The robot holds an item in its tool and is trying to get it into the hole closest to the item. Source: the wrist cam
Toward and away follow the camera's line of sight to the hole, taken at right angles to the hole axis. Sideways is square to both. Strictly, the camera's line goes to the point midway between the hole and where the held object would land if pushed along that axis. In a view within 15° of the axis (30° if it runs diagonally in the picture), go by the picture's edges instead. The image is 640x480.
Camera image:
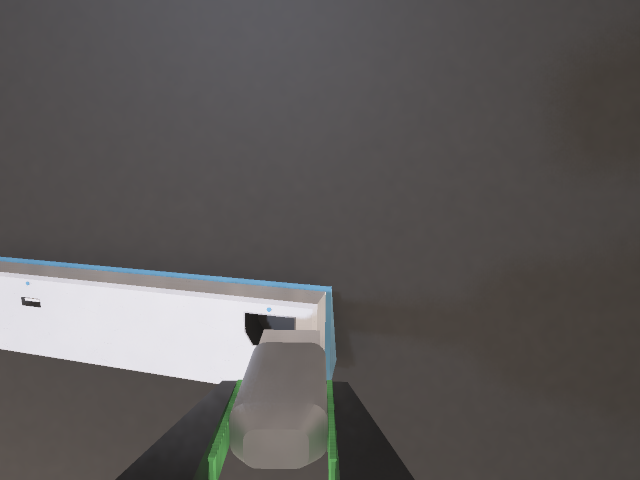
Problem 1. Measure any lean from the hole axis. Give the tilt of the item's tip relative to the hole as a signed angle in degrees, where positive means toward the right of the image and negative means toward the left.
-11°

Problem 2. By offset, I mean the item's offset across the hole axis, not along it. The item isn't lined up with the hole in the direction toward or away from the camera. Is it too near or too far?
Too near

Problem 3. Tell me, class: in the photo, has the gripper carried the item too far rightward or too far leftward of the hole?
It has carried it too far rightward.

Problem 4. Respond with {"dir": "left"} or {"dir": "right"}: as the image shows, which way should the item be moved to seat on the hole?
{"dir": "left"}

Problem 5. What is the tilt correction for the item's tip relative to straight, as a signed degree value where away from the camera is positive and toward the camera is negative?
-8°

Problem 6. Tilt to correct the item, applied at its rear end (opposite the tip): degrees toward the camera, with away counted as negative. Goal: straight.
-8°
